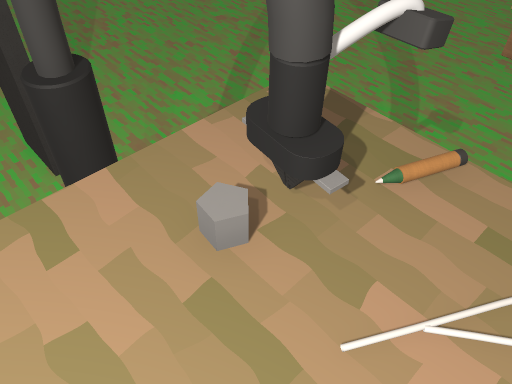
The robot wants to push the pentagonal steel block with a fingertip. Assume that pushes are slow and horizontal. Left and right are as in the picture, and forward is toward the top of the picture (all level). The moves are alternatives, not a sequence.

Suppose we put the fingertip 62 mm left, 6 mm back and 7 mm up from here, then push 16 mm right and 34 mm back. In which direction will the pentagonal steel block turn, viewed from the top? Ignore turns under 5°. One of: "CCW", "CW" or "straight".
CW

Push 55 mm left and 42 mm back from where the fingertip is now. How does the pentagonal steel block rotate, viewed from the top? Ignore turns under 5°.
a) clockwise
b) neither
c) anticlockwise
b

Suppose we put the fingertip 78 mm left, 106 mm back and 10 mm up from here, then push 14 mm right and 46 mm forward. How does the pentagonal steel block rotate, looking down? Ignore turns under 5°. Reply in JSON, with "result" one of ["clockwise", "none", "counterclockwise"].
{"result": "none"}

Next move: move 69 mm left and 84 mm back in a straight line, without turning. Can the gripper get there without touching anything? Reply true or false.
false

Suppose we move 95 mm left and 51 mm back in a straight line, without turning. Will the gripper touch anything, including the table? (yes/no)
yes

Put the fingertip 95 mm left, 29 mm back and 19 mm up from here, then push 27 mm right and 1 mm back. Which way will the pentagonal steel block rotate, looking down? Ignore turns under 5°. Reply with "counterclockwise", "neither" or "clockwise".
clockwise

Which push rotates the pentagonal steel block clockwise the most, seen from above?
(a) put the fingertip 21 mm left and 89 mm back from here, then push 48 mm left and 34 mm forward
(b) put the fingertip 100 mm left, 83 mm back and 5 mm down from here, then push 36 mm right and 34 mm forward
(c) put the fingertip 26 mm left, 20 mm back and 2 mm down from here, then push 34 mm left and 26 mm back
(a)

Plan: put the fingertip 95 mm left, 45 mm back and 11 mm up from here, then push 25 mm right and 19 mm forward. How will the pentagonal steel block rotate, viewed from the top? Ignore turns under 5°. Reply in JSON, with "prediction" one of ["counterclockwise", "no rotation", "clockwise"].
{"prediction": "clockwise"}

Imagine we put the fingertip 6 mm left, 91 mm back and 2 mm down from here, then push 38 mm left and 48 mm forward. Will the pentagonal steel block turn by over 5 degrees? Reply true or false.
true

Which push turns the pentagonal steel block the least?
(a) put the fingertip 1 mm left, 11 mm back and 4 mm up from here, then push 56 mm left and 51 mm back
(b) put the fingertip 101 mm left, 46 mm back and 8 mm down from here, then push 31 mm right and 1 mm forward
(b)
